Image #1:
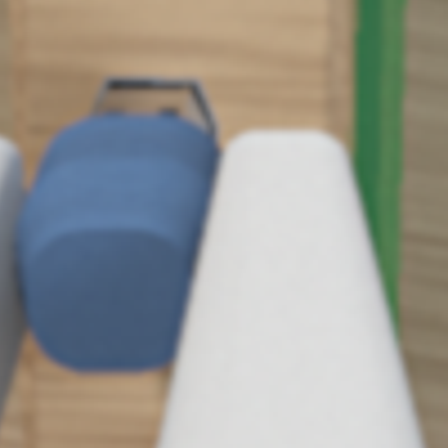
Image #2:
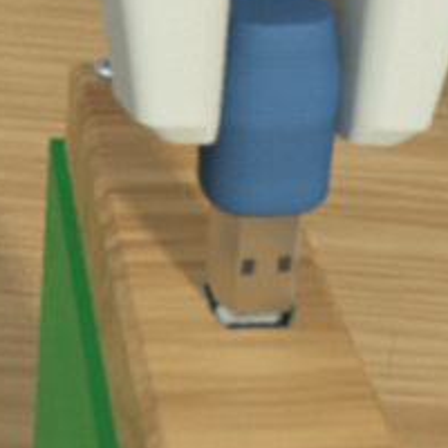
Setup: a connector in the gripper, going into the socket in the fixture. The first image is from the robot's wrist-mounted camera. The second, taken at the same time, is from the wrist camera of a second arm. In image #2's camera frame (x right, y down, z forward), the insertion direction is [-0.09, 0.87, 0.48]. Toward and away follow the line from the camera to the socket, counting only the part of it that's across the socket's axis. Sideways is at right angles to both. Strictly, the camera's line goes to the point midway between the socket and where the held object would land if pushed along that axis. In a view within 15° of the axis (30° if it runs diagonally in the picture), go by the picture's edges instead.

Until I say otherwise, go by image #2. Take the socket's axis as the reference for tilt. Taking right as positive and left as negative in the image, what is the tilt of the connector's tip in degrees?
3°

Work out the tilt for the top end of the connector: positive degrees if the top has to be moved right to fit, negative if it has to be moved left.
+3°

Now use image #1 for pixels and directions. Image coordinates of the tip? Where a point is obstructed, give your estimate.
(150, 140)

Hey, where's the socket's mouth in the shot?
(153, 135)

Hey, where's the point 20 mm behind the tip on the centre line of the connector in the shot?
(126, 240)

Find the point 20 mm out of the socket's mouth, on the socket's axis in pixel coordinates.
(112, 232)

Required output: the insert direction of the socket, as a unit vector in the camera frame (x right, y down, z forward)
[-0.03, -0.34, 0.94]

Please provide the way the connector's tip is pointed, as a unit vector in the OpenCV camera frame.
[-0.08, -0.34, 0.94]

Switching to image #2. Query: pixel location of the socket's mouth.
(250, 305)

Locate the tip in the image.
(252, 294)

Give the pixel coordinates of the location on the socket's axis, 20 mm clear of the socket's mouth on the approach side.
(276, 125)

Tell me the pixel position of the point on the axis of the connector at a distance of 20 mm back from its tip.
(267, 111)

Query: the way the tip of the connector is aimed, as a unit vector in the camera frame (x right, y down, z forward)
[-0.04, 0.87, 0.49]

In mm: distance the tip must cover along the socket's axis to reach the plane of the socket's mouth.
1 mm

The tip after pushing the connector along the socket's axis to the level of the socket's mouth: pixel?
(251, 305)

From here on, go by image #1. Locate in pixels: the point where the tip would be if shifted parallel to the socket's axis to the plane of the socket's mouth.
(153, 134)
